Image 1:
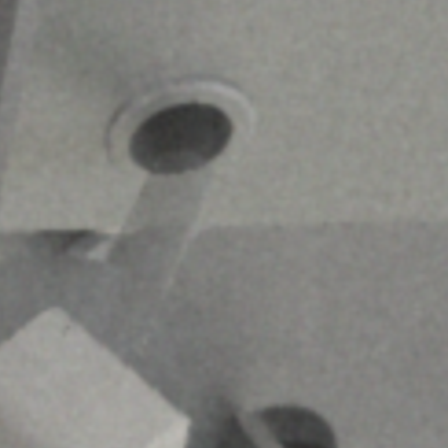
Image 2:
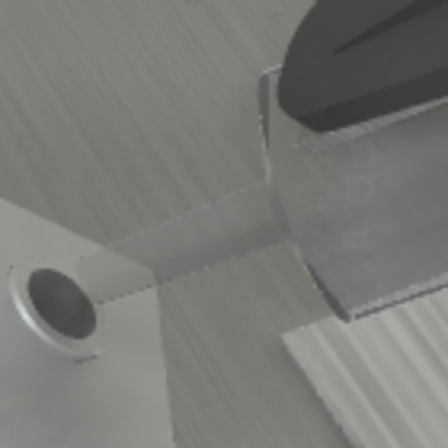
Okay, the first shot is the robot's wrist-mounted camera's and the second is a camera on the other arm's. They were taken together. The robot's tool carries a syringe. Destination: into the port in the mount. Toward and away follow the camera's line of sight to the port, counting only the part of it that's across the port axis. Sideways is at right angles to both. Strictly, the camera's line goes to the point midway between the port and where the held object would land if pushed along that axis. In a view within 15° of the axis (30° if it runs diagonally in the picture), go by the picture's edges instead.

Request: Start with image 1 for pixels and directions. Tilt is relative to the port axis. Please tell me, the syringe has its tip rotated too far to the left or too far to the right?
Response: Too far to the right.
